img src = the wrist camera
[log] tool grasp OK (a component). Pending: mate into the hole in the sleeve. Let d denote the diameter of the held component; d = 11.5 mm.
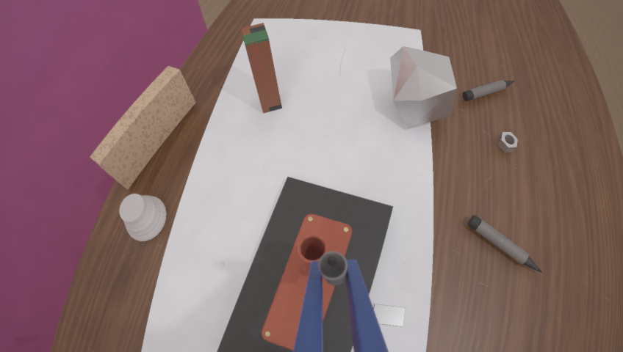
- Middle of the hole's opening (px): (312, 248)
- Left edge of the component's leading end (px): (327, 276)
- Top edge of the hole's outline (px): (312, 236)
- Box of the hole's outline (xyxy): [300, 236, 324, 260]
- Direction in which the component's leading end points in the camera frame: [0.09, 0.37, 0.92]
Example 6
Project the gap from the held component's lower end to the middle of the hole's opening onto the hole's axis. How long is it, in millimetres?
Can't tell exactly from nearly end-on: about 0 to 5 mm. A look from the side would settle it.
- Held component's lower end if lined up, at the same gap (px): (312, 247)
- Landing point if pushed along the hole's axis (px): (334, 276)
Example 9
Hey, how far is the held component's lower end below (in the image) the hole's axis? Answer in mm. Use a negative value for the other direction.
18
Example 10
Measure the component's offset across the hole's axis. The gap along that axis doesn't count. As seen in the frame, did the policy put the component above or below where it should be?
Below
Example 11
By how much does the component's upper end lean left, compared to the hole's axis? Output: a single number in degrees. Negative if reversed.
2.0
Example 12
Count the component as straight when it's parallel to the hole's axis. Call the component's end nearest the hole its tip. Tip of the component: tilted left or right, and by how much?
Right by 2.0°
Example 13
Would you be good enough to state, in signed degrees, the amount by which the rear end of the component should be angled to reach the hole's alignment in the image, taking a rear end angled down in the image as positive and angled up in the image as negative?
-5.9°
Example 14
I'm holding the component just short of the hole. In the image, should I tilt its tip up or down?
Down
